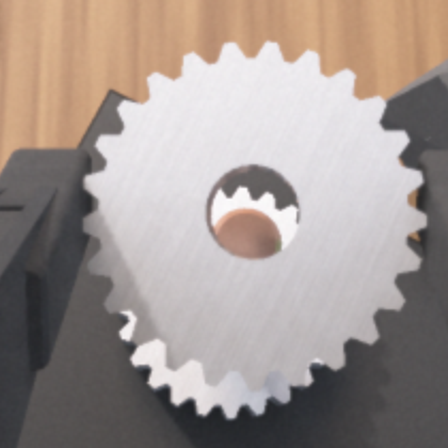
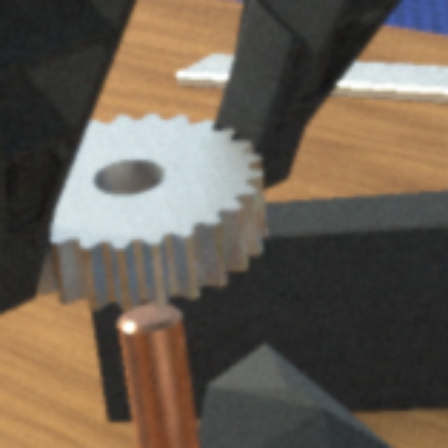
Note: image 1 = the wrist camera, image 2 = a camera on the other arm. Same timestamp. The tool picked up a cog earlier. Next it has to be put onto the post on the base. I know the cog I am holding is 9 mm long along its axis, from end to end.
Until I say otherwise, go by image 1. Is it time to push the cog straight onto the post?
Not yet. Tilt the cog's tail end 5 deg right and 9 deg up in the image, pivoting on its lower end. Shift the cog 0.5 mm left and 1.2 mm down in the image. Then slide it straight on.
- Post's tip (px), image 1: [246, 242]
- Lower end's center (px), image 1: [255, 214]
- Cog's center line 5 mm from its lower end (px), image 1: [254, 213]
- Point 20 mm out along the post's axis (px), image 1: [255, 209]
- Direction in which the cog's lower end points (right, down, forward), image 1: [0.04, 0.18, 0.98]
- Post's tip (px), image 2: [149, 314]
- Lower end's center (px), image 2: [136, 237]
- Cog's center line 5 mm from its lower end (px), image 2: [132, 205]
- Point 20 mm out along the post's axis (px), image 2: [129, 176]
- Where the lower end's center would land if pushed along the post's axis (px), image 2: [147, 310]
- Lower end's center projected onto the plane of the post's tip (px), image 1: [250, 232]
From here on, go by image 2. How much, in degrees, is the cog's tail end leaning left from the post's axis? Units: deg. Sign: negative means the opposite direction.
-1
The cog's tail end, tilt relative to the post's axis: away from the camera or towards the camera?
Towards
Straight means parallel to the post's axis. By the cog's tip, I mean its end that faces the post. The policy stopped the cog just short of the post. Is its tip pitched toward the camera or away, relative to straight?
Its tip is pitched away from the camera.
